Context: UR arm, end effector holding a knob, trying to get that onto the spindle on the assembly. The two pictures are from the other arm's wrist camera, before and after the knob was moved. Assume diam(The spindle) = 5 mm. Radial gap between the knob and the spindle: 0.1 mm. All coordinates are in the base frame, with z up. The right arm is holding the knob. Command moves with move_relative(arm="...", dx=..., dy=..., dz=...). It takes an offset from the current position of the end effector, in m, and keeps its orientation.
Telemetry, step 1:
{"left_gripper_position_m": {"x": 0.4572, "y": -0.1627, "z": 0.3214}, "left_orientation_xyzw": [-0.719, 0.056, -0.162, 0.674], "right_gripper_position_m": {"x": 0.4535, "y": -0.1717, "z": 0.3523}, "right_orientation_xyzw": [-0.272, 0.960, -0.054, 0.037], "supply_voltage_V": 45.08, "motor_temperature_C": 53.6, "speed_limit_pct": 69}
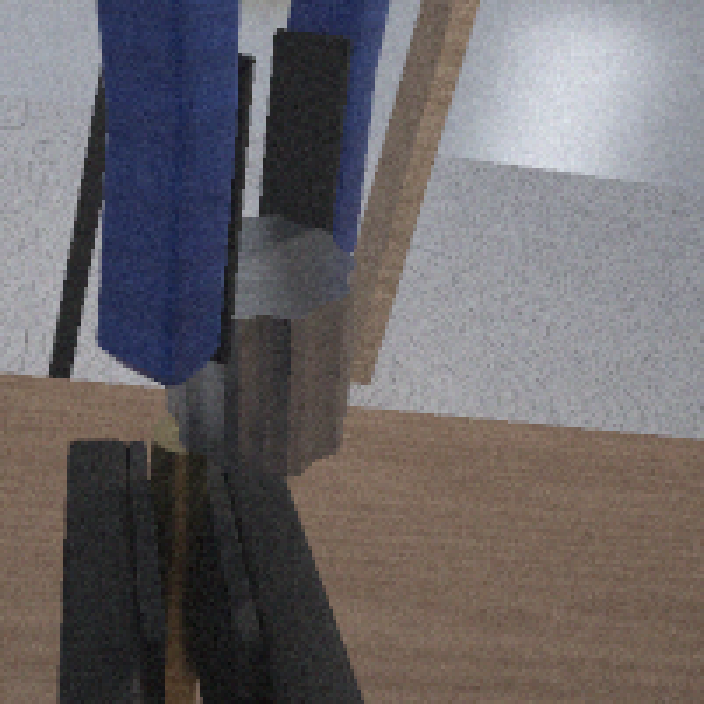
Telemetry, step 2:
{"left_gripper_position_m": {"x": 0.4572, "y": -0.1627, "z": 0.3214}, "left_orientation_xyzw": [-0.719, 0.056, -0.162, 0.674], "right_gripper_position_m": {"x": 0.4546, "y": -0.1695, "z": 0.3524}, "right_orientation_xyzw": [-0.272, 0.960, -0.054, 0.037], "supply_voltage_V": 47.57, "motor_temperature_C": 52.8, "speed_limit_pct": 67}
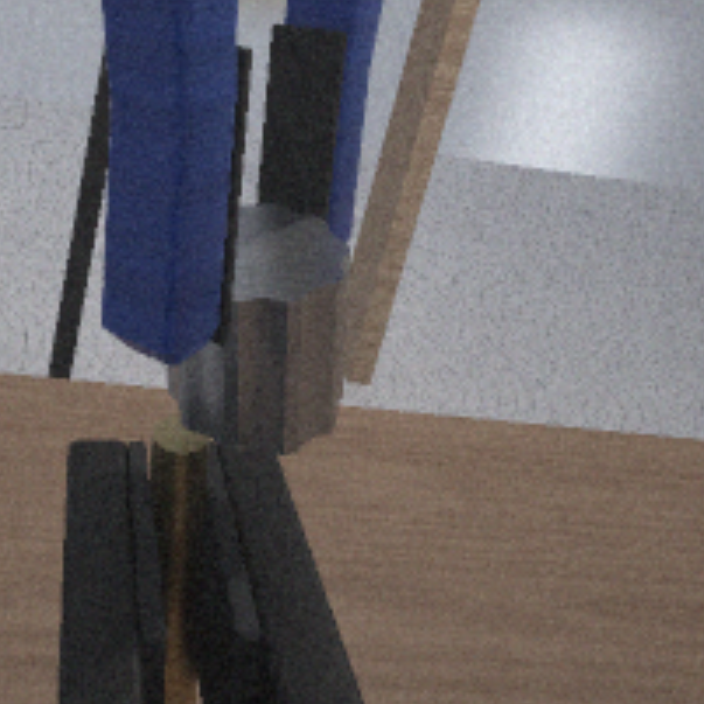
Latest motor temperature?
52.8 C
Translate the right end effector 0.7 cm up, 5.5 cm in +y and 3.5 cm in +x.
move_relative(arm="right", dx=0.0350, dy=0.0550, dz=0.0070)
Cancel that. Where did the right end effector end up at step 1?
{"x": 0.4535, "y": -0.1717, "z": 0.3523}
